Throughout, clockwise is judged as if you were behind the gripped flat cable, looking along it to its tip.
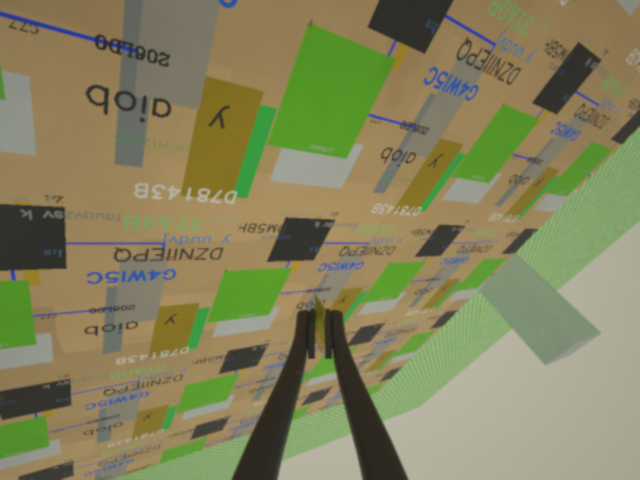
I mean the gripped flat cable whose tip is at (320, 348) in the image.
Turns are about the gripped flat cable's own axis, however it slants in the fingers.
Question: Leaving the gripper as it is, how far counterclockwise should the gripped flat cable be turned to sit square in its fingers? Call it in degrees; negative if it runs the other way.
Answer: -27
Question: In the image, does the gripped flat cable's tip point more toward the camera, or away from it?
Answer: Away
